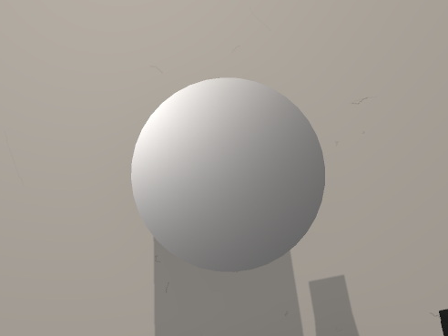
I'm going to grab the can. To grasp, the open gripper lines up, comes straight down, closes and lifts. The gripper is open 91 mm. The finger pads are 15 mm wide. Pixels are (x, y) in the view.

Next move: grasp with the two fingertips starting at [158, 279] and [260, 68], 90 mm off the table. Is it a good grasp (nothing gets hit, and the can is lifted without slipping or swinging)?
Yes.
